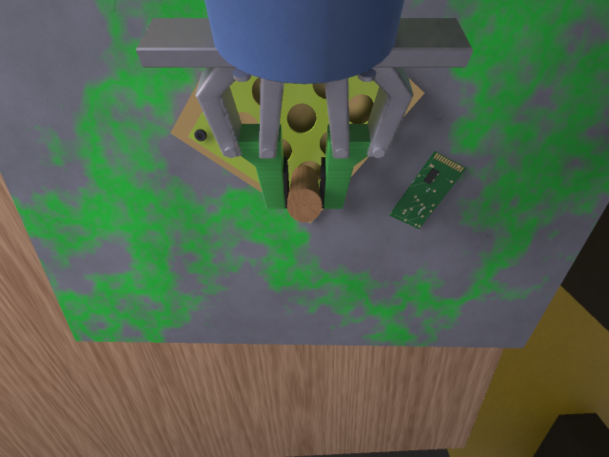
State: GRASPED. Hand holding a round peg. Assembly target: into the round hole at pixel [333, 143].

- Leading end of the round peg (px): (304, 178)
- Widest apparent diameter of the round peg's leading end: 26 px
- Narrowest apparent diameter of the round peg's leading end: 25 px
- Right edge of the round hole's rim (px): (347, 140)
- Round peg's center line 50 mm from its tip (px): (304, 202)
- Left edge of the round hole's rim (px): (319, 146)
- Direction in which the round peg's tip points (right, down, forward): [0.00, -0.37, 0.93]
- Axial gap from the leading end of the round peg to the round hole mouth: 8.1 mm
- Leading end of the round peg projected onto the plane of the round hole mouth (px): (304, 173)

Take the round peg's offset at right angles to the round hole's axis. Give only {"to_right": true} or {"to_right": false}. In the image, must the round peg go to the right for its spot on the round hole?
{"to_right": true}

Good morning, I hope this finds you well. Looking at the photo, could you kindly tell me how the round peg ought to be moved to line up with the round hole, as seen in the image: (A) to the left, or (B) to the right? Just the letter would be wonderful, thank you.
B

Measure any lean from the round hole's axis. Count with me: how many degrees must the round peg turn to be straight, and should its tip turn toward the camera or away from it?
9.5 degrees, toward the camera.

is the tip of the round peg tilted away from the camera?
yes

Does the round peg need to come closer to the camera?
Yes.
